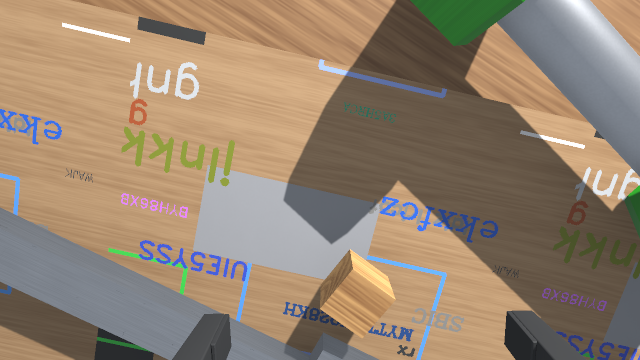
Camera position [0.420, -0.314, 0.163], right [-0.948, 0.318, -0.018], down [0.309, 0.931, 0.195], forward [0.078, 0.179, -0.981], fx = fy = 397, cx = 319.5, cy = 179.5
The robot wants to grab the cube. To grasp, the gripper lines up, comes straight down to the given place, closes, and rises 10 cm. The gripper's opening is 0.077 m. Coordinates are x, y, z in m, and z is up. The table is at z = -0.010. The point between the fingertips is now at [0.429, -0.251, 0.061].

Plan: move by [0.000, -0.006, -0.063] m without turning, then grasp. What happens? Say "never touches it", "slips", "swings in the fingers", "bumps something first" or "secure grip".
never touches it
